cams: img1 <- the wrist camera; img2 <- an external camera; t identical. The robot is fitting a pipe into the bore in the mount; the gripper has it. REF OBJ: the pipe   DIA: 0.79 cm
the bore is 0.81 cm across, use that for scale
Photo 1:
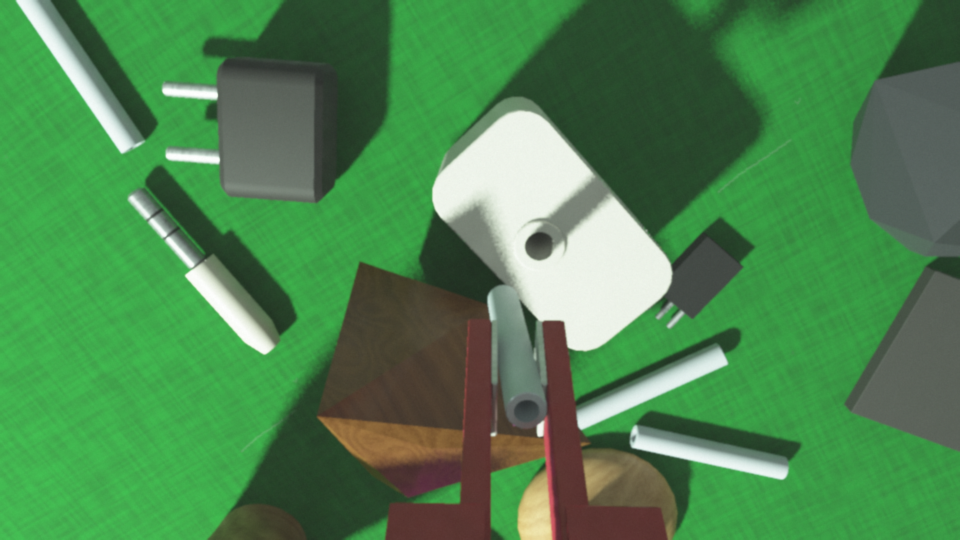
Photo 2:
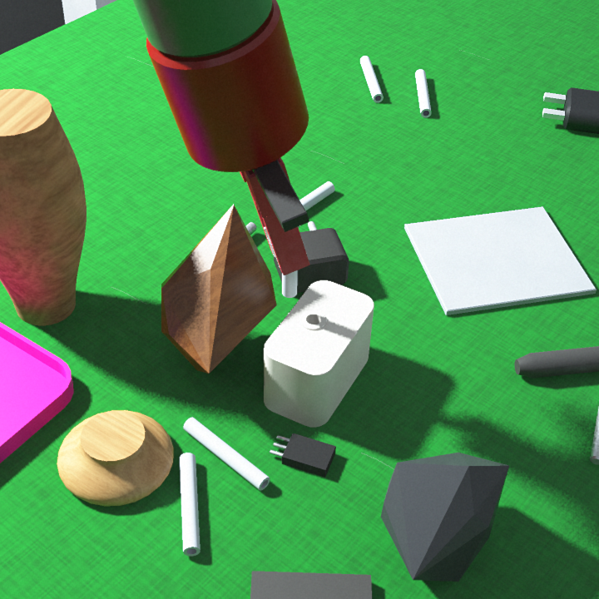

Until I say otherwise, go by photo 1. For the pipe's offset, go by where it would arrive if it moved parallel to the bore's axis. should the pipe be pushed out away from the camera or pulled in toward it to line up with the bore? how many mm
pulled in toward the camera, 8.7 mm
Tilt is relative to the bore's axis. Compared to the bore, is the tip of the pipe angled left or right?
Left.
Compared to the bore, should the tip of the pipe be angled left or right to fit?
Right.
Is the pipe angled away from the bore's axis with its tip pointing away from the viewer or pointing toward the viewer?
toward
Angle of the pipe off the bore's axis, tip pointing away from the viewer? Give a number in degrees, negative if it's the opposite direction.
-3
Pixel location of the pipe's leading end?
(503, 299)
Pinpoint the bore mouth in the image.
(539, 246)
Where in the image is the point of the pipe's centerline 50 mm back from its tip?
(523, 397)
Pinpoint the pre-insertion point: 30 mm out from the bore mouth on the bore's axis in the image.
(548, 282)
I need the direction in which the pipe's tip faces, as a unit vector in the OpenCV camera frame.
[-0.05, -0.34, 0.94]
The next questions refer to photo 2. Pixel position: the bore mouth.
(313, 319)
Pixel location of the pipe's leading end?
(289, 292)
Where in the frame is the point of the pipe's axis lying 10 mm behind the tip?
(289, 279)
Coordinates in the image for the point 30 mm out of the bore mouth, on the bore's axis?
(315, 277)
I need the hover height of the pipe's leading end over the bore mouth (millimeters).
13.5 mm
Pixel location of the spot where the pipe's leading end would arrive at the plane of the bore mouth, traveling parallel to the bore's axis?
(288, 310)
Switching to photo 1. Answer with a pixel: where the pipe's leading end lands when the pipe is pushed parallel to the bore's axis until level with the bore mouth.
(502, 282)
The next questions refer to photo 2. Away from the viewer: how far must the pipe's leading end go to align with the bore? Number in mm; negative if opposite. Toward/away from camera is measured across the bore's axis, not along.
-5.5
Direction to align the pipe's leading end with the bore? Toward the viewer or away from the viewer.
toward
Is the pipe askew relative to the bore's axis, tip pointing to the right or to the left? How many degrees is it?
right, 1°
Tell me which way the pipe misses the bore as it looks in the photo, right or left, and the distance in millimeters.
Left, 13.2 millimeters
